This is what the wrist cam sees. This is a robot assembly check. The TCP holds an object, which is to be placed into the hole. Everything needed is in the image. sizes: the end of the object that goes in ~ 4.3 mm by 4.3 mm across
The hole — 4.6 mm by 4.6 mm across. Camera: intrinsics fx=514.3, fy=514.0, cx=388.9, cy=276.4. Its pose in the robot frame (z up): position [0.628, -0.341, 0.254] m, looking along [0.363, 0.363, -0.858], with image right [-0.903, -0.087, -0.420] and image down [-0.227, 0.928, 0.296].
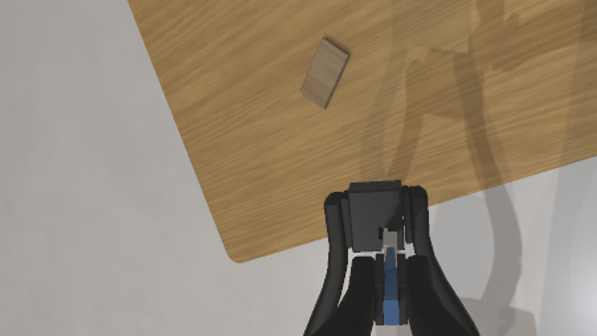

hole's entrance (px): (384, 232)
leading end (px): (390, 233)
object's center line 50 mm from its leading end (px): (390, 288)
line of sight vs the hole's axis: 16°
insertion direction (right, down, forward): [0.00, -0.36, 0.93]
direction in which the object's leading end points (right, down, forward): [0.00, -0.36, 0.93]
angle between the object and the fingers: 6°
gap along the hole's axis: 1.2 mm
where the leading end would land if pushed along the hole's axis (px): (390, 232)
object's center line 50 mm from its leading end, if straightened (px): (390, 288)
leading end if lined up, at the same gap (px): (384, 233)
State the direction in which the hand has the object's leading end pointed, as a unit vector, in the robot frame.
[0.42, 0.00, -0.91]
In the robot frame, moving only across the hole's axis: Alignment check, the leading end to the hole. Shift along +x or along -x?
+x
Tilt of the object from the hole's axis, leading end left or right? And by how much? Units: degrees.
0°
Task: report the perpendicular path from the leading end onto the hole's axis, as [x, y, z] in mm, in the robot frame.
[1.8, 0.2, 0.8]
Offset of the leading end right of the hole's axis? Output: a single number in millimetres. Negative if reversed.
2.0
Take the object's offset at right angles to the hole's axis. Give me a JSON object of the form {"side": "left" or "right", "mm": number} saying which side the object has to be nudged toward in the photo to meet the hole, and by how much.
{"side": "left", "mm": 2.0}
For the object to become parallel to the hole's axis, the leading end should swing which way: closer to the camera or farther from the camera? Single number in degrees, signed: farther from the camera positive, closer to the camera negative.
0
